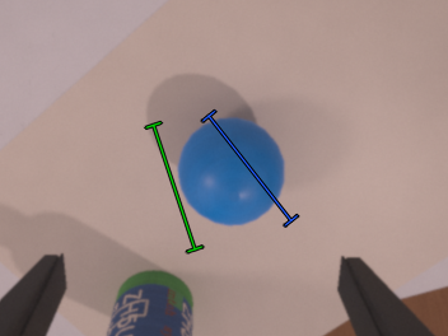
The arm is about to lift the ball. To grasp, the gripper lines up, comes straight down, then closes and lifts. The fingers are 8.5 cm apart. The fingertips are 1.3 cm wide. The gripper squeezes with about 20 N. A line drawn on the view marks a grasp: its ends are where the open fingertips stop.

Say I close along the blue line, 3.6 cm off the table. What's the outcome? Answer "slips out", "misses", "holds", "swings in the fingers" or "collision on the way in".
holds
